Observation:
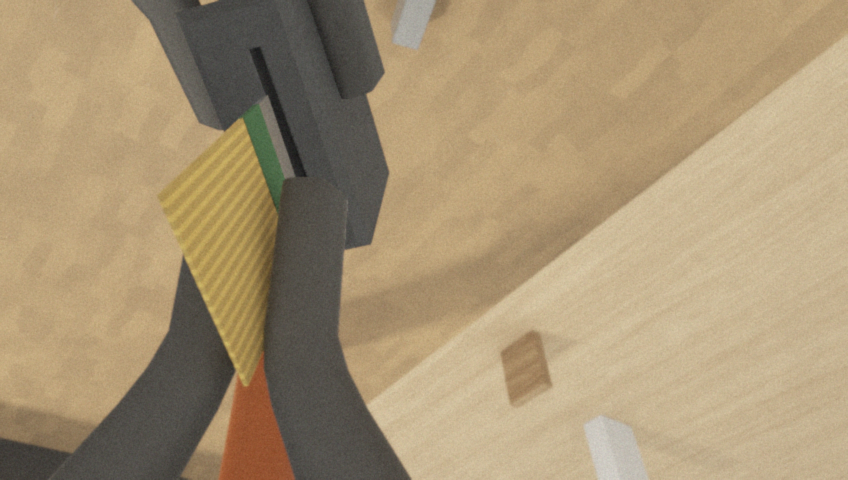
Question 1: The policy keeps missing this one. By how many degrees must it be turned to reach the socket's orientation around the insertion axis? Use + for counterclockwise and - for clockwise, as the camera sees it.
2.1°
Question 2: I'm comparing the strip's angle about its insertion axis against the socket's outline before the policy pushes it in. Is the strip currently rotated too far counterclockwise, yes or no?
No.
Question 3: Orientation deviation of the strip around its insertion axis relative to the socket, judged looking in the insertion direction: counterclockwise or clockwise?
clockwise
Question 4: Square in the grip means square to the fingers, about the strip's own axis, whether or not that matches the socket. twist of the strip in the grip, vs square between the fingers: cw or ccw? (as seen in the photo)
ccw
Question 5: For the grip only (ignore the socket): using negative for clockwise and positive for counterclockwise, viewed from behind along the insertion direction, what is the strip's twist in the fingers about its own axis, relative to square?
10.6°
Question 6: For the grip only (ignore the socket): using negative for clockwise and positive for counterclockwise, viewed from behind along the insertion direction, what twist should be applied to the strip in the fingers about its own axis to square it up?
-10.6°
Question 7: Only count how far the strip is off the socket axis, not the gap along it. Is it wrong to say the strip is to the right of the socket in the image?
No
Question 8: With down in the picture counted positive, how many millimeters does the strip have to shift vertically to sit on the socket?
-4.7 mm
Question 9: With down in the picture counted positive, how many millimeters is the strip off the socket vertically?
4.7 mm
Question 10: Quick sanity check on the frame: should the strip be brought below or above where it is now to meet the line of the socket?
Above
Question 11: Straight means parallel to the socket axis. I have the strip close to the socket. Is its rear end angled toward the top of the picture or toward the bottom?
Bottom
